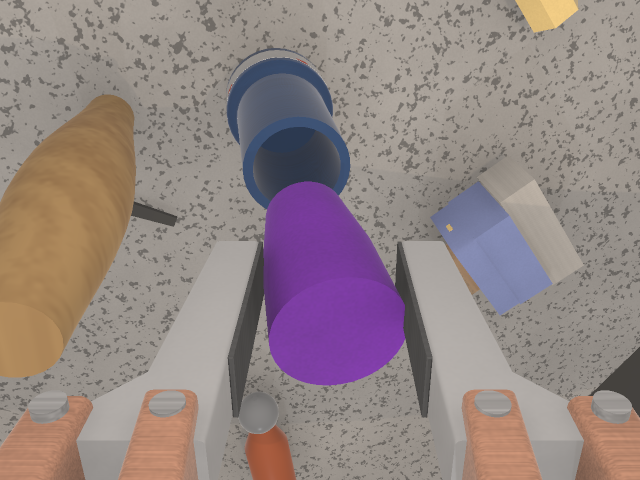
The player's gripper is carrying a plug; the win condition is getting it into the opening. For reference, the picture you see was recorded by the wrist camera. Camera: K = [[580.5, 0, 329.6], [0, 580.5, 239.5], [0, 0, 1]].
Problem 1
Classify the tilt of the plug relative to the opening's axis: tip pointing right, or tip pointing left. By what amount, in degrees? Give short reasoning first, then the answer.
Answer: Tip at [305, 216]
30 mm back along its center line: [326, 287]
If it were straight, that would be at [323, 283]
The difference has a component of 1.1 px right
At about 4.62 px/mm, that's 1.1 / 4.62 = 0.2 mm
Its back end leans asin(0.2 / 30) = 0° that way
Answer: 0°
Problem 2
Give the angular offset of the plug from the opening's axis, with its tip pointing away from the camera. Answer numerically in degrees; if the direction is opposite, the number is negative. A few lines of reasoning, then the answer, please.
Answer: Tip at [305, 216]
30 mm back along its center line: [326, 287]
If it were straight, that would be at [323, 283]
The difference has a component of 4.4 px away from the camera
At about 3.71 px/mm, that's 4.4 / 3.71 = 1.2 mm
Its back end leans asin(1.2 / 30) = 2° that way, so its tip points towards the camera
Answer: -2
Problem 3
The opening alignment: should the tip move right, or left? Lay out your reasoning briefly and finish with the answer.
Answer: Tip at [305, 216], opening at [297, 169]
Gap along the axis ≈ 30.3 mm
Pushed straight in, it lands at [291, 169]
Its miss has a component of 5.3 px left
Scale that way ≈ 3.3 px/mm
Offset = 5.3 / 3.3 = 1.6 mm
Answer: right
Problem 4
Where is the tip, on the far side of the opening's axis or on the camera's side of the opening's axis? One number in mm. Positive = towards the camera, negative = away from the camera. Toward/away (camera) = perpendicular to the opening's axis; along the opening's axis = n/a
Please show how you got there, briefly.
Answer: Tip at [305, 216], opening at [297, 169]
Gap along the axis ≈ 30.3 mm
Pushed straight in, it lands at [291, 169]
Its miss has a component of 1.4 px towards the camera
Scale that way ≈ 3.01 px/mm
Offset = 1.4 / 3.01 = 0.5 mm
Answer: 0.5
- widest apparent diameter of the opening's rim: 88 px
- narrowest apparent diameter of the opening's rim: 80 px
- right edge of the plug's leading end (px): [343, 205]
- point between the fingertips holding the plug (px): [330, 265]
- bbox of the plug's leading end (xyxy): [265, 181, 343, 249]
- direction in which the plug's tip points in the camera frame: [-0.19, -0.54, 0.82]
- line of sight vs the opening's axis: 25°
